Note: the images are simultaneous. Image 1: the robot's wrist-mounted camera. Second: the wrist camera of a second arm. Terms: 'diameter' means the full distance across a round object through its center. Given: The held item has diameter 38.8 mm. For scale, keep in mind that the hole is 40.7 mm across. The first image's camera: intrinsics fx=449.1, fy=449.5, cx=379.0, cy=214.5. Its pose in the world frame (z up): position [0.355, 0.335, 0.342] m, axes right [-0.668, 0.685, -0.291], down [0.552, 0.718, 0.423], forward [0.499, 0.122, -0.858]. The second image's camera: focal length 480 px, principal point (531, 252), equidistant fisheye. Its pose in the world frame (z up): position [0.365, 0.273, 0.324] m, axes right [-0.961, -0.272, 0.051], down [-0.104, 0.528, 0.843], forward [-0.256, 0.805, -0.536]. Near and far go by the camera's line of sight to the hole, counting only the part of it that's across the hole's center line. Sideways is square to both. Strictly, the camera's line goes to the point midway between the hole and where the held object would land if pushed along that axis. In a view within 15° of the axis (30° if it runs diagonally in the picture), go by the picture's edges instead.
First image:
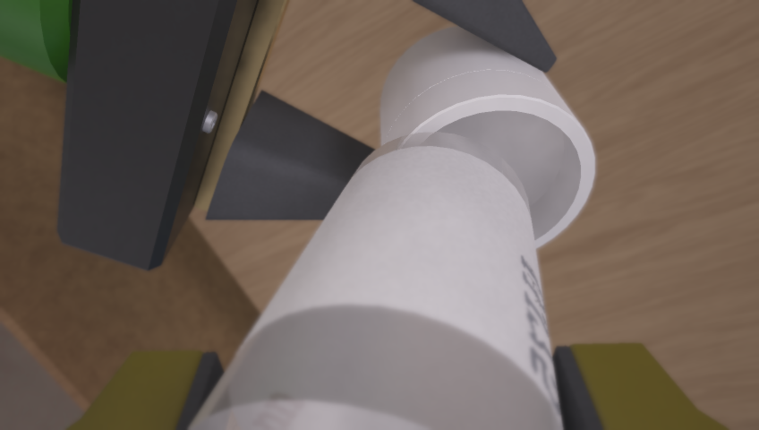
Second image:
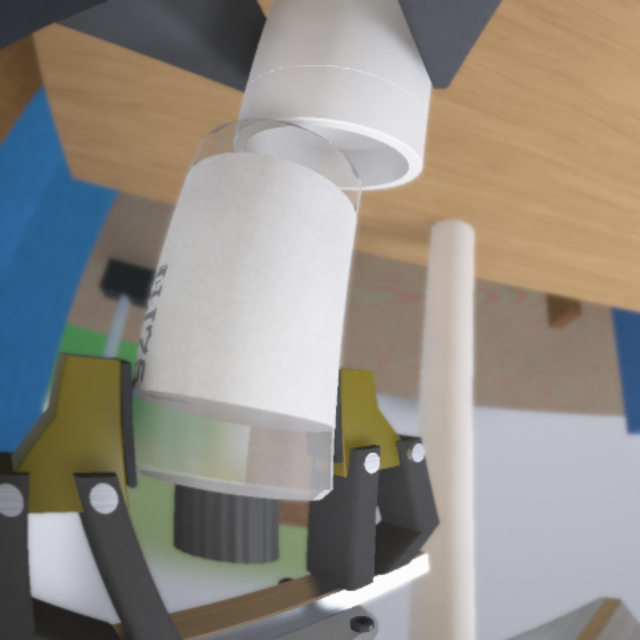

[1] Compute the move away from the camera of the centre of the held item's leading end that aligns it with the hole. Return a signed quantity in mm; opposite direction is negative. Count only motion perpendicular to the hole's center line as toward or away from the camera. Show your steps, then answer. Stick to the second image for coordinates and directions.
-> The second image: leading end at (279, 171), hole at (326, 161)
The first image: leading end at (434, 215), hole at (487, 193)
Let g be the gap along the axis, d the offset away from the second image's camera, and s the offset to the right in the second image
s ≈ -10.8 mm
In the second image it looks 3.6 mm out along the axis: 0.94 g + 0.33 d + 0.02 s = 3.6
In the first image it looks 1.2 mm out along the axis: 0.64 g + 0.75 d - 0.16 s = 1.2
Solving: g = 6.1 mm, d = -6.0 mm
Answer: 6.0

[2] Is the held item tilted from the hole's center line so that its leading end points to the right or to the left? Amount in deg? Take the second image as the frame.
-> 5° right

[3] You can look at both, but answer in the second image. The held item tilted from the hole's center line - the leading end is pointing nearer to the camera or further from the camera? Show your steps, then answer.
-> If it were straight, the held item would be seen about 72° from end-on
It's seen about 57° from end-on
Its back end leans 72 - 57 = 15° nearer to the camera, so its leading end points further from the camera
Answer: Further
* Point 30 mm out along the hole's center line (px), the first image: (521, 298)
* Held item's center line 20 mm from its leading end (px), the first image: (422, 270)
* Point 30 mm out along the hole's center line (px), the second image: (312, 286)
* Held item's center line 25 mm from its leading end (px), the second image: (253, 275)
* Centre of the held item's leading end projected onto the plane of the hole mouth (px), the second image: (283, 145)
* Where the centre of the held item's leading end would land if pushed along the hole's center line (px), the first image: (431, 198)

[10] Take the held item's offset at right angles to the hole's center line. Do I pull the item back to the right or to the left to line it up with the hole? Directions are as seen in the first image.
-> right

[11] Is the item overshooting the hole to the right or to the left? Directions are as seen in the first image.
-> left
